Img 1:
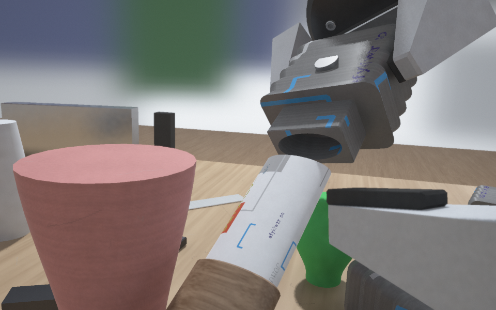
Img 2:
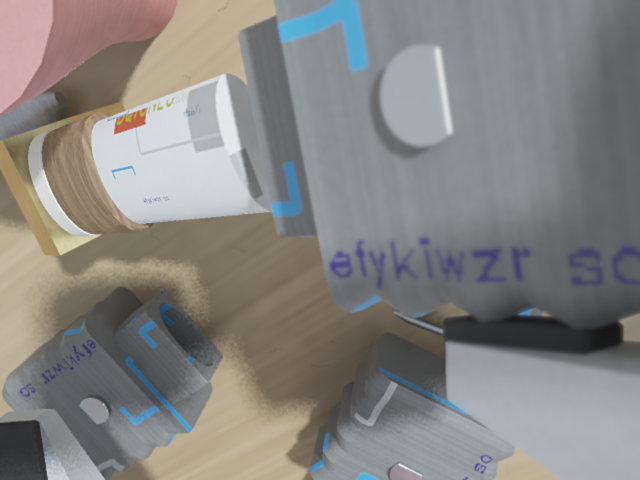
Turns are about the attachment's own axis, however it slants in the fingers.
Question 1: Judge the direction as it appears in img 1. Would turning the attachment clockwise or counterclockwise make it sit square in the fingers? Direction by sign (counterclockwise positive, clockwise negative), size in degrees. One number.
15
